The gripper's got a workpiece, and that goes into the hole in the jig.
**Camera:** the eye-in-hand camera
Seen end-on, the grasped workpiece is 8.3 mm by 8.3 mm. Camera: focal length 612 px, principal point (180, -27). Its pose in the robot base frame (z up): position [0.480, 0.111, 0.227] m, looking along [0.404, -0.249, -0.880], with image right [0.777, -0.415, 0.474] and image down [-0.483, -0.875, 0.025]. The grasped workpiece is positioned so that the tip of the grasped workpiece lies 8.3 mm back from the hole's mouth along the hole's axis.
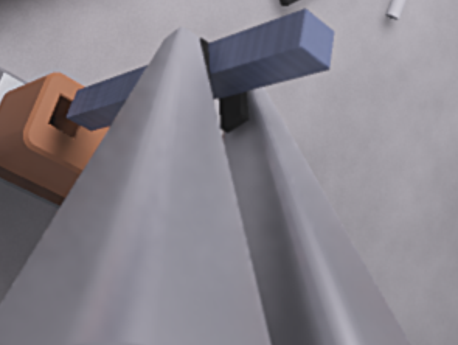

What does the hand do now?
It's lined up and straight, so push it straight in.
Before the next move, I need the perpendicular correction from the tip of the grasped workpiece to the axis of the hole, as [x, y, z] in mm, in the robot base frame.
[-0.1, -0.1, 0.1]
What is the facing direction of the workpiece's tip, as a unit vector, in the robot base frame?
[-0.36, -0.19, -0.91]
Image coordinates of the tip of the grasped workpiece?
(83, 110)
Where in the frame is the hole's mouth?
(67, 115)
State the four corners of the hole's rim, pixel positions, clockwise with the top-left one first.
(60, 94), (85, 108), (74, 137), (48, 123)
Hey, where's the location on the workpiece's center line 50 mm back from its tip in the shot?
(205, 73)
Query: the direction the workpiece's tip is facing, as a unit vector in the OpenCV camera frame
[-0.63, 0.32, 0.71]
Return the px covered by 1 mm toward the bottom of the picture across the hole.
3.6
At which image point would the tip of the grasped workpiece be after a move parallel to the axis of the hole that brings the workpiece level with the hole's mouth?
(68, 115)
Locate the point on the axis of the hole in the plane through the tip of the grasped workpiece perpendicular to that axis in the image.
(83, 111)
